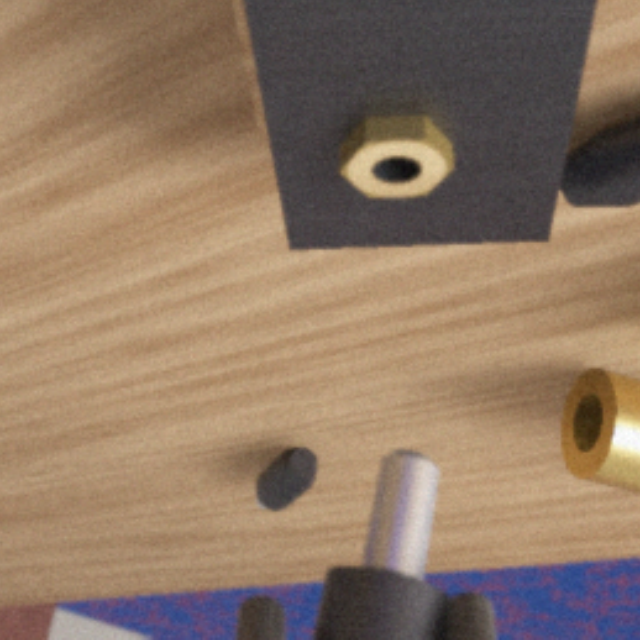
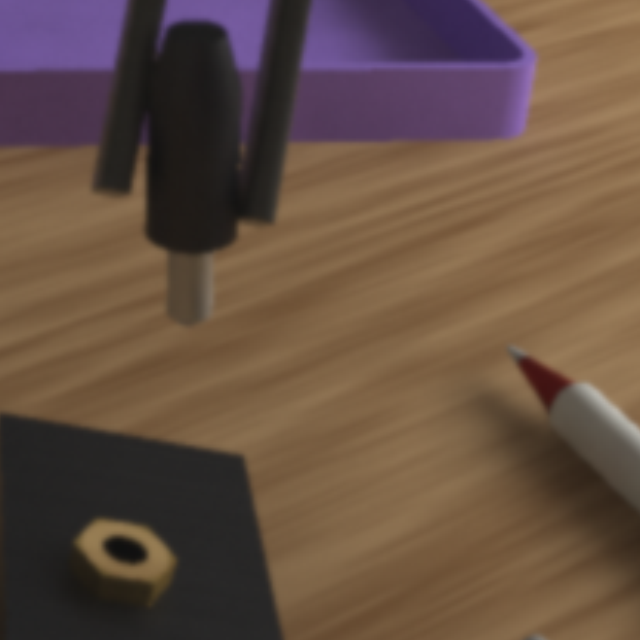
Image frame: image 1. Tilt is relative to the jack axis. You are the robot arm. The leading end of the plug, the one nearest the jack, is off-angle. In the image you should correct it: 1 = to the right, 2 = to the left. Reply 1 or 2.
2
